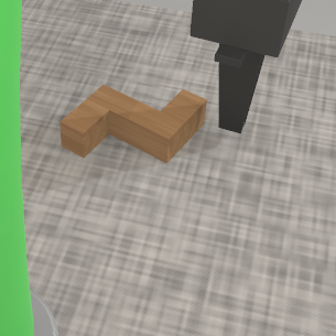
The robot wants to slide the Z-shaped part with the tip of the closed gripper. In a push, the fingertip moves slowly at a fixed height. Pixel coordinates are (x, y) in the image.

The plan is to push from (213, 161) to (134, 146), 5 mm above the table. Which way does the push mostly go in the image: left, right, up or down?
left

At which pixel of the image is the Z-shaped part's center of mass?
(134, 122)

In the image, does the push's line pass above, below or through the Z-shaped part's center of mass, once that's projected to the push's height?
Below it

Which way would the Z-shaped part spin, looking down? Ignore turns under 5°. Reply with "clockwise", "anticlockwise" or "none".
clockwise
